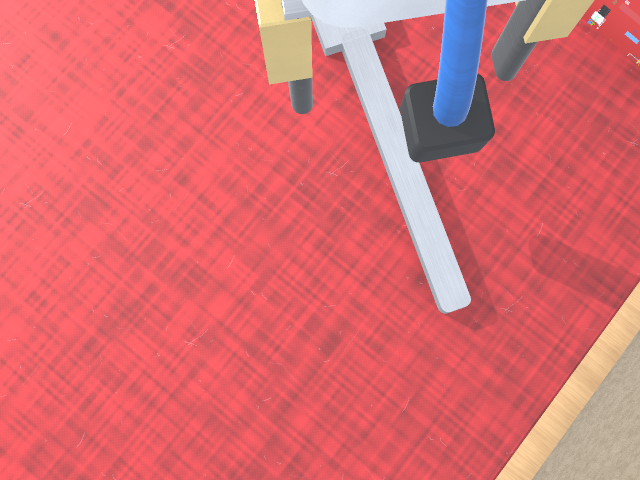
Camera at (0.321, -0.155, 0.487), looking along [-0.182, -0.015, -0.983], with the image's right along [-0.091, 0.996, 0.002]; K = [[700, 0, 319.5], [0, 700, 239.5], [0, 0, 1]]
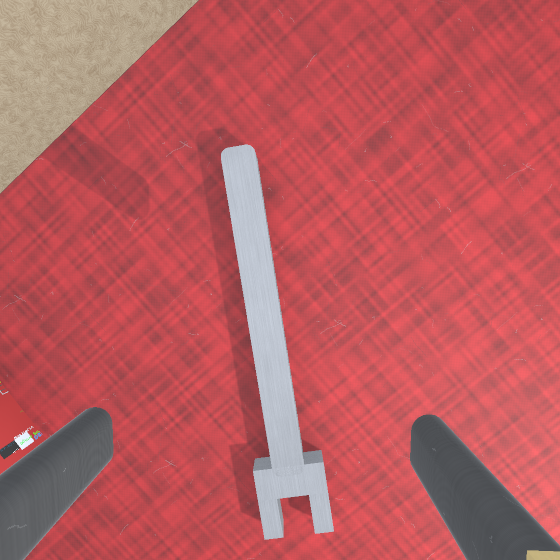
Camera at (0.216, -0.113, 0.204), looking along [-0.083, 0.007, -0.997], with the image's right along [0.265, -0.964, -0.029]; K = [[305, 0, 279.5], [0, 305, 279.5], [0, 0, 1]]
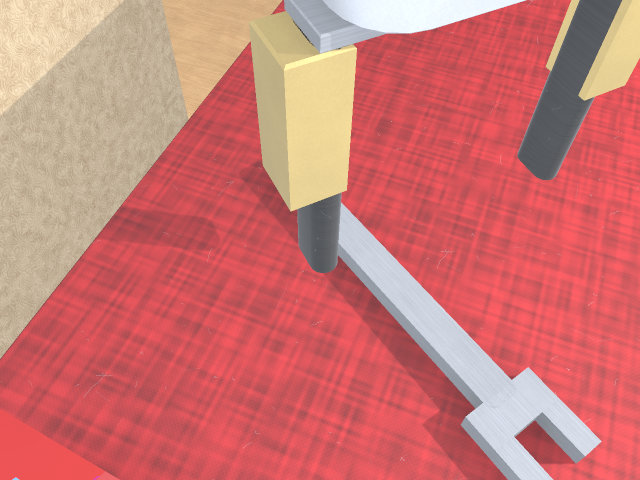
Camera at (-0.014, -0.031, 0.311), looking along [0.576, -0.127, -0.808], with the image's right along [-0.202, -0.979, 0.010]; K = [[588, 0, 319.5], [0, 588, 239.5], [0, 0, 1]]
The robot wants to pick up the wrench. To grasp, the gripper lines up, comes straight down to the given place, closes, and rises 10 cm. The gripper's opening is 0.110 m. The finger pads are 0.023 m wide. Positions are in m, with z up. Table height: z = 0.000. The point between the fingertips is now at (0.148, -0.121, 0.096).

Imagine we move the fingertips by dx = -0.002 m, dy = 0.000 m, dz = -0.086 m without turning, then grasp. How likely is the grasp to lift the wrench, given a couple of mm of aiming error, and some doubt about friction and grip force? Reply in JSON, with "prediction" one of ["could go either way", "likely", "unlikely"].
{"prediction": "could go either way"}

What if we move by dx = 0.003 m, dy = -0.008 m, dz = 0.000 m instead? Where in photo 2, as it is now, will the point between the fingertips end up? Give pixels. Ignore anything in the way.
(282, 438)

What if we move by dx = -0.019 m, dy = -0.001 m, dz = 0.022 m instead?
(239, 545)

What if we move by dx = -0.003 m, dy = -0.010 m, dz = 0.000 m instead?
(284, 454)

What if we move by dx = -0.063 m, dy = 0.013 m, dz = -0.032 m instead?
(207, 512)
